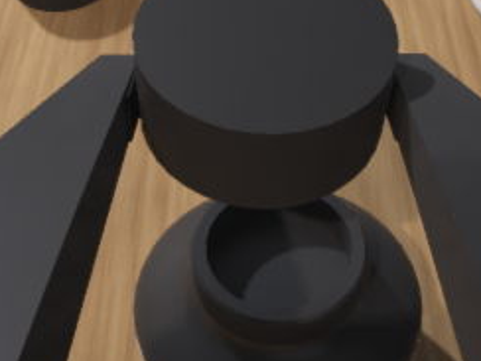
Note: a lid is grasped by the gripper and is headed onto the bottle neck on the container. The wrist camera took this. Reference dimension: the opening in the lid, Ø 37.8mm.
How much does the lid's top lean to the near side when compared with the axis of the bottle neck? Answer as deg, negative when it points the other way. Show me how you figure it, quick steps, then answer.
Leading end at [261, 109]
10 mm back along its center line: [264, 69]
If it were straight, that would be at [261, 68]
The difference has a component of 1.0 px to the near side
At about 4.33 px/mm, that's 1.0 / 4.33 = 0.2 mm
Its top leans asin(0.2 / 10) = 1° that way, so its leading end points to the far side
Answer: +1
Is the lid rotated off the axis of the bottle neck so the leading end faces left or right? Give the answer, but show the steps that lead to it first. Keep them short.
Leading end at [261, 109]
10 mm back along its center line: [264, 69]
If it were straight, that would be at [261, 68]
The difference has a component of 2.5 px right
At about 6.14 px/mm, that's 2.5 / 6.14 = 0.4 mm
Its top leans asin(0.4 / 10) = 2° that way, so its leading end points left
Answer: left
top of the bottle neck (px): [279, 245]
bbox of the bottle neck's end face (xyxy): [193, 178, 364, 320]
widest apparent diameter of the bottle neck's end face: 171 px
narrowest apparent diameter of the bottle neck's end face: 141 px
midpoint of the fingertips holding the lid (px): [262, 72]
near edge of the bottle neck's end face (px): [279, 320]
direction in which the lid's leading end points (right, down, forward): [-0.04, 0.72, 0.69]
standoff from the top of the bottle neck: 41.6 mm
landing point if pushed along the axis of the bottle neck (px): [262, 244]
